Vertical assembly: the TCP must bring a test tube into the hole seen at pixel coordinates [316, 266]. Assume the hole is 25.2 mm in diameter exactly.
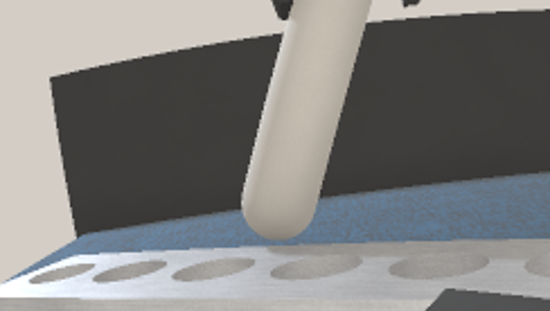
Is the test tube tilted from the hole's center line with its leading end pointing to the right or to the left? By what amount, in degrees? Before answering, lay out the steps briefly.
Leading end at (270, 238)
50 mm back along its center line: (308, 86)
If it were straight, that would be at (248, 83)
The difference has a component of 59.6 px to the right
At about 3.19 px/mm, that's 59.6 / 3.19 = 18.7 mm
Its back end leans asin(18.7 / 50) = 22° that way, so its leading end points to the left
=> Left, 22°
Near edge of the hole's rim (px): (319, 277)
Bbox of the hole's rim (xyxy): [270, 254, 362, 280]
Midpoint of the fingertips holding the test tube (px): (350, 3)
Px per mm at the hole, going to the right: 3.7
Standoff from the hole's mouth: 2.3 mm
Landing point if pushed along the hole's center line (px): (271, 244)
